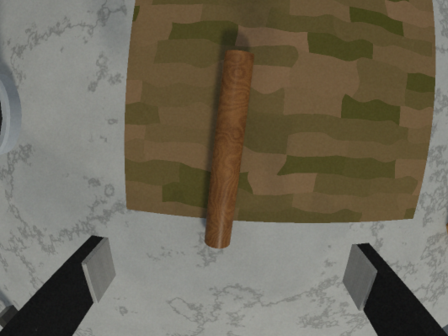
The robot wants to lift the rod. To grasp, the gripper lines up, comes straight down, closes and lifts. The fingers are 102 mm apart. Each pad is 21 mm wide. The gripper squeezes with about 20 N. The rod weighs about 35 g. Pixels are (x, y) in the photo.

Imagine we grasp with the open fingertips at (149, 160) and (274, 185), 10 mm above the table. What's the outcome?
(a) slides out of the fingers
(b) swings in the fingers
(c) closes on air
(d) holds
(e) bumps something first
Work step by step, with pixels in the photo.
Way in: clear.
The fingers overlap it by 12 mm from their tips.
Width at the pads: 21 mm
Once gripped, the pads press on it head-on.
Weight: about 35 g
Center of mass: (227, 154), 18 mm horizontally from the middle of where it's gripped
The pads can hold that.
Answer: d
